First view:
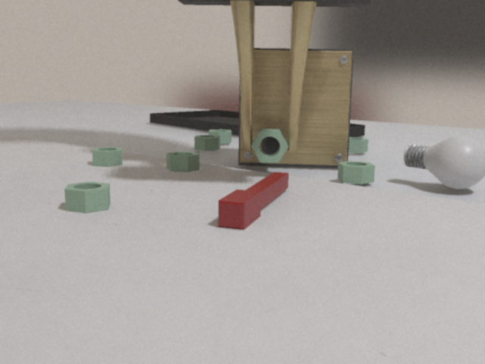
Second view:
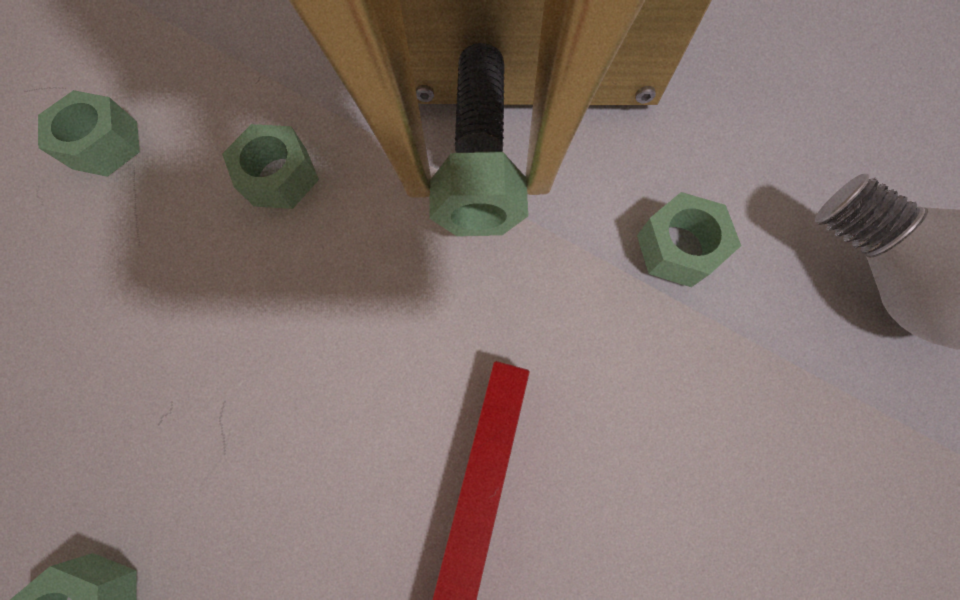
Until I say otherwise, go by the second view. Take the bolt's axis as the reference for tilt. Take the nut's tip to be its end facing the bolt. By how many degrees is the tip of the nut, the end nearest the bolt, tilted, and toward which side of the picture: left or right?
2° to the left
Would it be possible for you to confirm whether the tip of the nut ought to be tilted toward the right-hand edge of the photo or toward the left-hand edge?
It ought to be tilted toward the right-hand edge.
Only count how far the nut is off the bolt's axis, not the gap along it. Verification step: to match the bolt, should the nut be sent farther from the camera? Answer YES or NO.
YES
